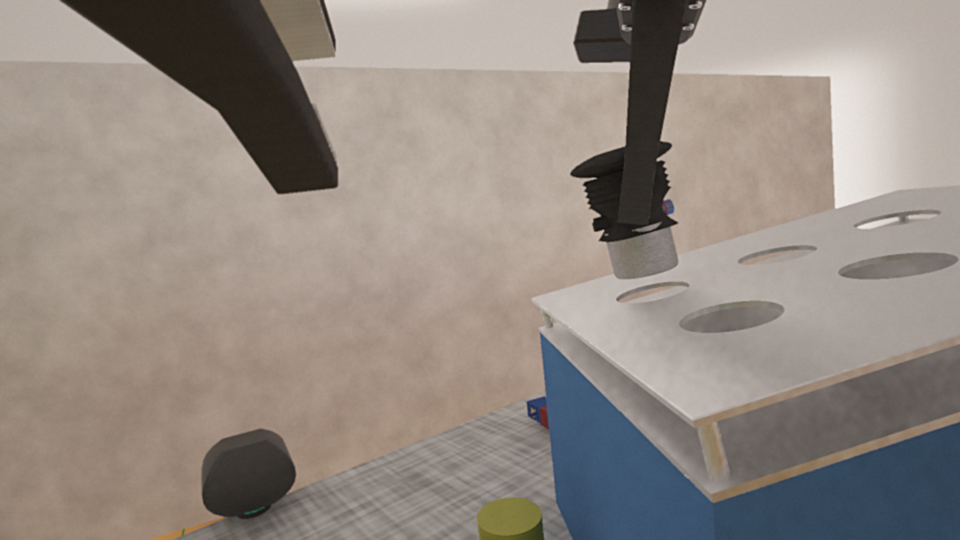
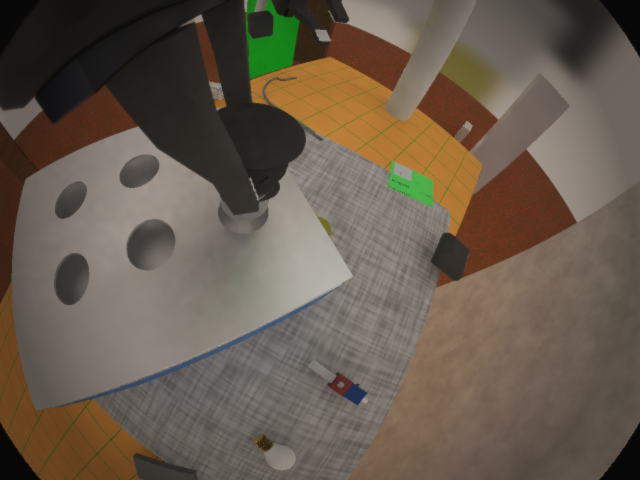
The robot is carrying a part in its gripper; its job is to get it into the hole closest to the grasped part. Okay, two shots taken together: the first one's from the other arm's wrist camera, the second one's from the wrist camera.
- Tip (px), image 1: [646, 270]
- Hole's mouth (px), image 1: [651, 291]
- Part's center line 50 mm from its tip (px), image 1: [621, 167]
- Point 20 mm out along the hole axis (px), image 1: [641, 251]
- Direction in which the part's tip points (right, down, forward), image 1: [0.27, 0.96, 0.11]
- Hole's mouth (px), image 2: [243, 210]
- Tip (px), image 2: [244, 200]
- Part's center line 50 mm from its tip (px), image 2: [253, 136]
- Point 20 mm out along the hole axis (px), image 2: [245, 191]
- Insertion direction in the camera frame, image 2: [-0.33, 0.44, 0.83]
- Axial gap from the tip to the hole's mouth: 11 mm
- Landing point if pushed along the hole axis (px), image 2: [243, 210]
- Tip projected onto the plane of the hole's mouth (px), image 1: [651, 291]
